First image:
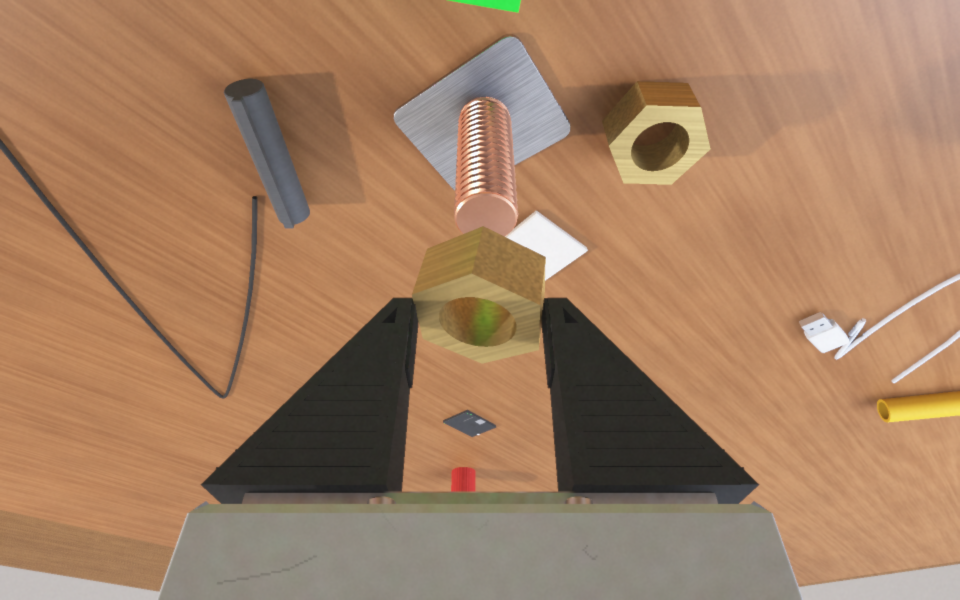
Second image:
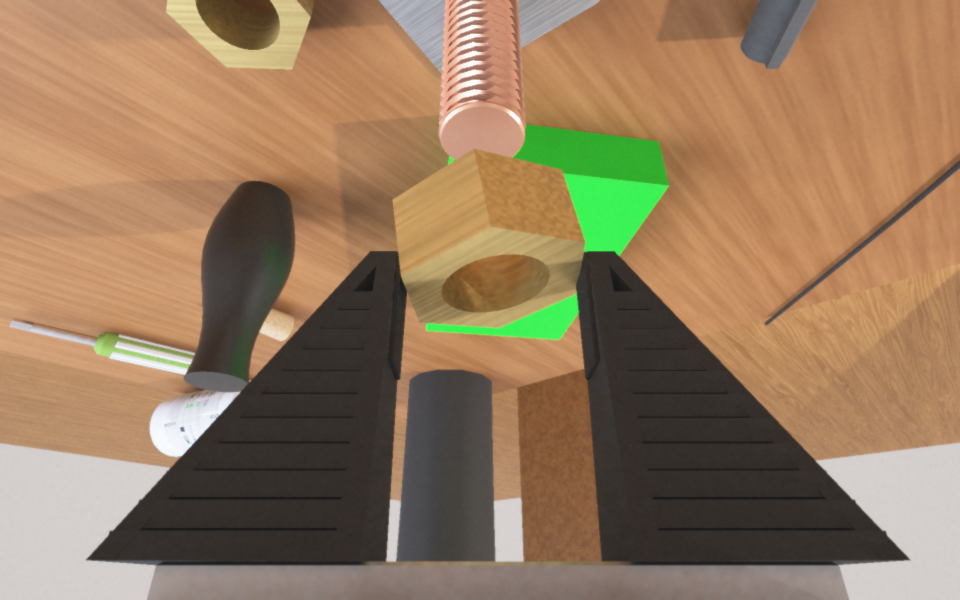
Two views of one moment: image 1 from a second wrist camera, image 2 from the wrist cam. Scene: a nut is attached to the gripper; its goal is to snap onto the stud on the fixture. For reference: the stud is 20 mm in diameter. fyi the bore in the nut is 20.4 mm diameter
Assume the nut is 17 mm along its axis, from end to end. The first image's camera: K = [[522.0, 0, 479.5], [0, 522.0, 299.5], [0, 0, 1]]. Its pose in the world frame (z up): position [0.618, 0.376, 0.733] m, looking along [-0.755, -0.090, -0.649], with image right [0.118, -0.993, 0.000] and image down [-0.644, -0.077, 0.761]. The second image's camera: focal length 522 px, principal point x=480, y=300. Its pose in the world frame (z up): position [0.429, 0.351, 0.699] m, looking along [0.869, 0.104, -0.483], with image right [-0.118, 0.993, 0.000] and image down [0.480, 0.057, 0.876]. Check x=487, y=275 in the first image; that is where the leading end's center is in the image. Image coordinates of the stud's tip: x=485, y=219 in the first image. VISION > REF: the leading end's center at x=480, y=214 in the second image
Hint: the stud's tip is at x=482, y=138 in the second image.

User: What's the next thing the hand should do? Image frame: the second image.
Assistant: Tilt the nut's tail end 10° to the left, pivoting on its leading end. Shift the nut 1.3 mm further from the camera. Then guide it straight on.
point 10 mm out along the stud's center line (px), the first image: x=486, y=242
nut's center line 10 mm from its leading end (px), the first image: x=481, y=302
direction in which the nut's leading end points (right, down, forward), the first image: [0.17, -0.75, 0.64]
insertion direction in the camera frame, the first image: [0.00, -0.76, 0.65]
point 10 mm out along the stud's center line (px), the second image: x=482, y=172
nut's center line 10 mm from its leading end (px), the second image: x=489, y=254
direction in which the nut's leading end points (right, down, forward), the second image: [-0.17, -0.86, 0.48]
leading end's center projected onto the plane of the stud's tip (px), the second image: x=480, y=134
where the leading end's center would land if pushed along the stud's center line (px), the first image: x=486, y=222
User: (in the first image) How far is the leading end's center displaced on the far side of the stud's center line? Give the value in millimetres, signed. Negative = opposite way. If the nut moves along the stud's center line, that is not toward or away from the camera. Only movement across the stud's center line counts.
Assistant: 1.3
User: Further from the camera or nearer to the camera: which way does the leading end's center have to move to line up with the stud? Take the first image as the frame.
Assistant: nearer
